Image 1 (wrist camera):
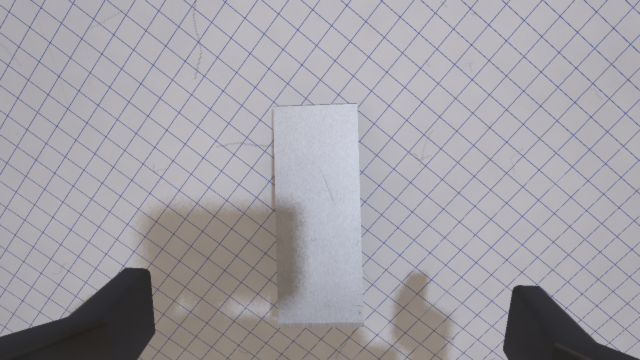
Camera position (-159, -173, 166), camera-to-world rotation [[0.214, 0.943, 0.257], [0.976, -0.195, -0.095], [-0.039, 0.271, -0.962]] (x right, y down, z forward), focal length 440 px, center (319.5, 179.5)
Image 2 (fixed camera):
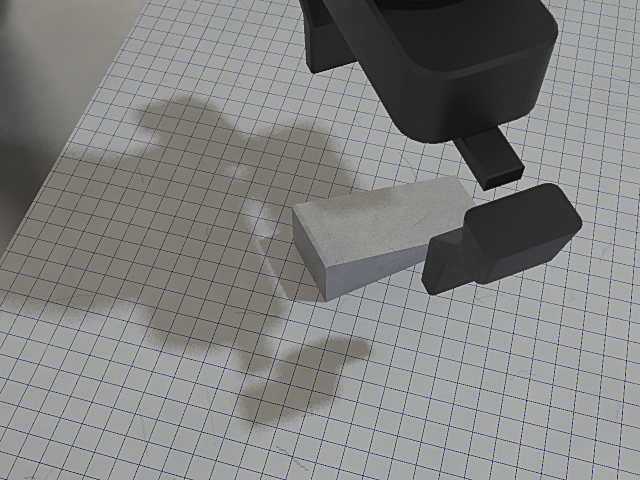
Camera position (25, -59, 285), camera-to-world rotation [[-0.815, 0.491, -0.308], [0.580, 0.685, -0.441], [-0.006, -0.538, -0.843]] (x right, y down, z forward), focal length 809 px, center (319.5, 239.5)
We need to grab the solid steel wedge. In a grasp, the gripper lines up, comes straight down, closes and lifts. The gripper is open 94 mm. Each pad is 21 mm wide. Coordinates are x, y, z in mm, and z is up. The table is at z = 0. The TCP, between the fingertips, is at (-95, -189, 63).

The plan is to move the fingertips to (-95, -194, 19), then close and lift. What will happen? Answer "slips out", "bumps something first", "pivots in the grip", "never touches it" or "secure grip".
secure grip

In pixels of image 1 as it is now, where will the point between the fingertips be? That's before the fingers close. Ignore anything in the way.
(317, 247)

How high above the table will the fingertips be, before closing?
19 mm
